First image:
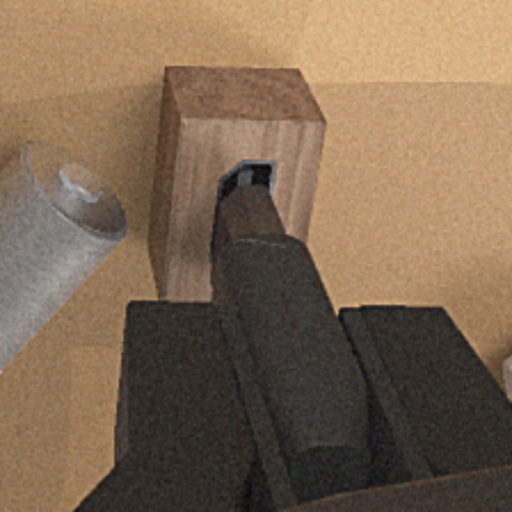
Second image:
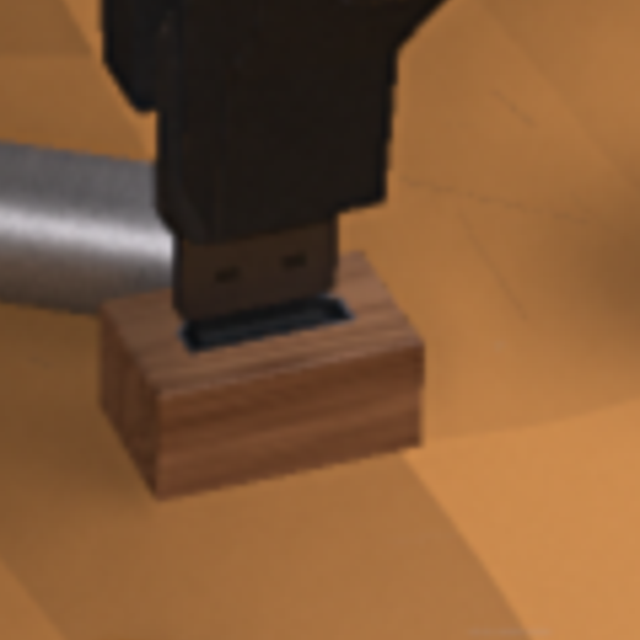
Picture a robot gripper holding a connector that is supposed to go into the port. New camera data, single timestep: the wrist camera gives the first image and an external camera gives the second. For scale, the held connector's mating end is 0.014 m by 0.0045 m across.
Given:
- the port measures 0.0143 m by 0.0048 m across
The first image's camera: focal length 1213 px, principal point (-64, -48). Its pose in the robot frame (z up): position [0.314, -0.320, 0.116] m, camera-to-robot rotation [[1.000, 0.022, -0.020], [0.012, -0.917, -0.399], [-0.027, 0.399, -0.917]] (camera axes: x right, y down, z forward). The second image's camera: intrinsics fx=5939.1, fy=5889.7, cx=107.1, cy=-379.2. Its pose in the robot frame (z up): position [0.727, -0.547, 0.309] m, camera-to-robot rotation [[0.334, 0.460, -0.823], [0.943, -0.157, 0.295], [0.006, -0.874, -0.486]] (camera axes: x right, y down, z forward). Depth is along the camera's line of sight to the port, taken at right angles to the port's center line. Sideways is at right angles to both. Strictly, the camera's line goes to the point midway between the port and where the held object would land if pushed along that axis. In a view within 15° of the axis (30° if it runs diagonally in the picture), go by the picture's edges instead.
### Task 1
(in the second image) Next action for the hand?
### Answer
Move the connector 1.0 mm right and 0.5 mm closer to the camera. Then guide it straight in.
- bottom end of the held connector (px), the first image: (236, 240)
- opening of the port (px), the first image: (241, 221)
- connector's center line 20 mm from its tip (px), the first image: (284, 383)
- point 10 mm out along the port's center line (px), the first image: (262, 284)
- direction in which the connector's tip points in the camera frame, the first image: [0.01, -0.40, 0.91]
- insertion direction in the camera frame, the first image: [0.03, -0.40, 0.92]
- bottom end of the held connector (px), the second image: (250, 294)
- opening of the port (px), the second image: (262, 319)
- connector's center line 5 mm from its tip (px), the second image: (251, 246)
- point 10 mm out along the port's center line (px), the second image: (264, 223)
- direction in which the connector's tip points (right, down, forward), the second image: [0.00, 0.87, 0.50]
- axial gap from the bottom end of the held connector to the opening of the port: 2.2 mm
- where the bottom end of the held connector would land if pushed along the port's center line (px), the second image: (249, 315)
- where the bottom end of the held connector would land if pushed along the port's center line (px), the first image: (231, 227)
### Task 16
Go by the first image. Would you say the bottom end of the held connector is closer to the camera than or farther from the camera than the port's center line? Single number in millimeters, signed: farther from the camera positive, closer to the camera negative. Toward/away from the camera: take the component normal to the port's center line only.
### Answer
0.4
